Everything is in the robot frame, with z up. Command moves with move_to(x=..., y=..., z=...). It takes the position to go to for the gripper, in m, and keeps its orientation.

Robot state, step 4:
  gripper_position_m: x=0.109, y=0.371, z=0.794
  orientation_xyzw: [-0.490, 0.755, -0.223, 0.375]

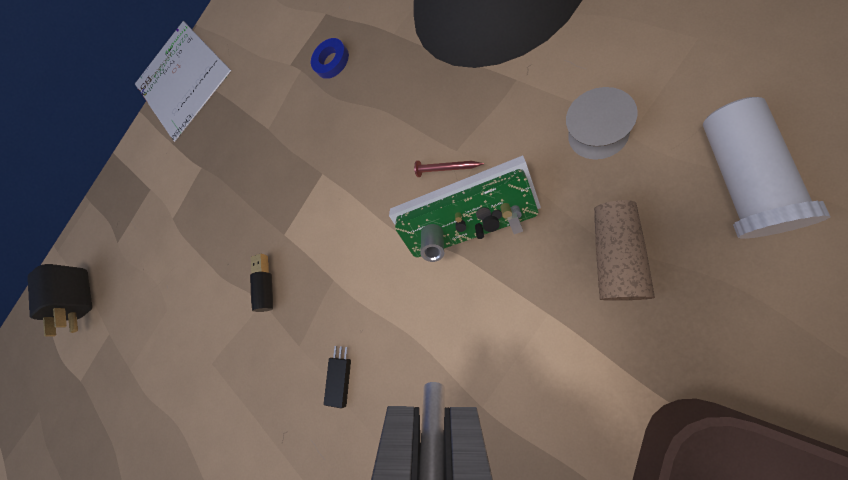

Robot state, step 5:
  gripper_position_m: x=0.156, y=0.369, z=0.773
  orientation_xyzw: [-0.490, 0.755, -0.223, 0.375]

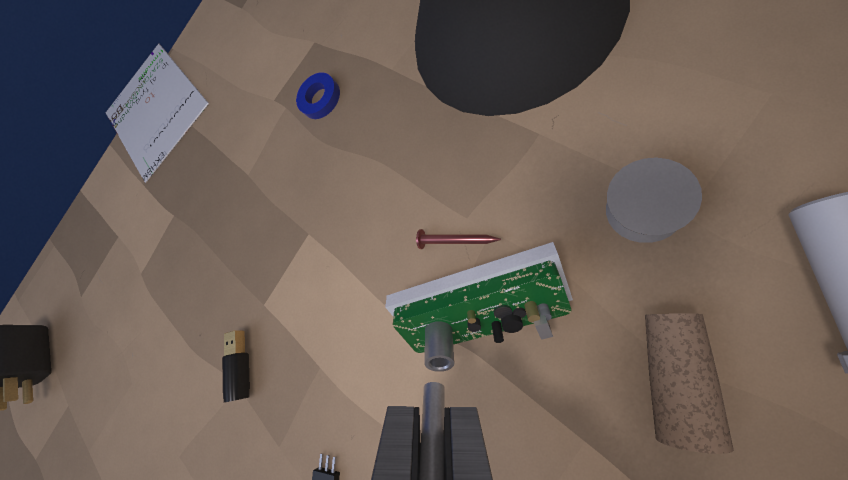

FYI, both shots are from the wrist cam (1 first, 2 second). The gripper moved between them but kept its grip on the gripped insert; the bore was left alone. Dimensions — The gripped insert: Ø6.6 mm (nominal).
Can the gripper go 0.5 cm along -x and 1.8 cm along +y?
move_to(x=0.151, y=0.387, z=0.773)
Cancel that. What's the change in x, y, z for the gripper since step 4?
x=0.047, y=-0.002, z=-0.021
